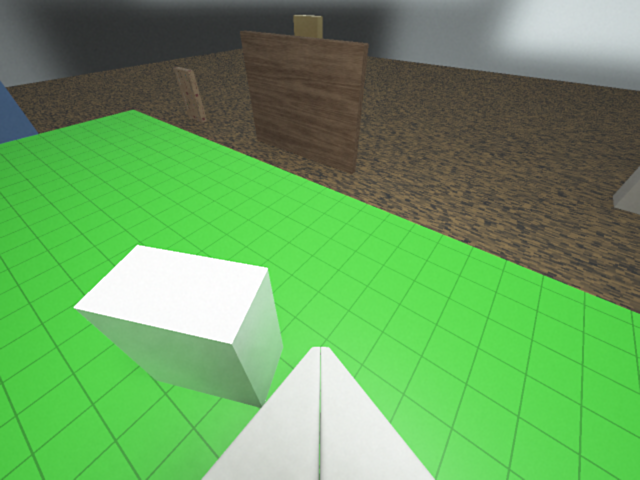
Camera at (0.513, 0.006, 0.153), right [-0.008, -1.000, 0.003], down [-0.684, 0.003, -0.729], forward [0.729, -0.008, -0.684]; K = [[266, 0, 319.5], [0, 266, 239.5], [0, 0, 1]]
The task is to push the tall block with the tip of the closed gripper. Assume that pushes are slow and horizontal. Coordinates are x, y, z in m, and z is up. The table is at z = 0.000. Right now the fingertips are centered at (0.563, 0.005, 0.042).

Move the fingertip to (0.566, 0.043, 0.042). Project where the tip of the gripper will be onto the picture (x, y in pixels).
(231, 345)

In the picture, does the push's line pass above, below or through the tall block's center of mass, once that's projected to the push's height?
Below it

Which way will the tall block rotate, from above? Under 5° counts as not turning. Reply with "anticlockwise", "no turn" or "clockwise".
clockwise

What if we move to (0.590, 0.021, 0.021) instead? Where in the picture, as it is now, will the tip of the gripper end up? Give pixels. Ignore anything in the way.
(291, 318)

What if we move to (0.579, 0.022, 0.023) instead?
(286, 336)
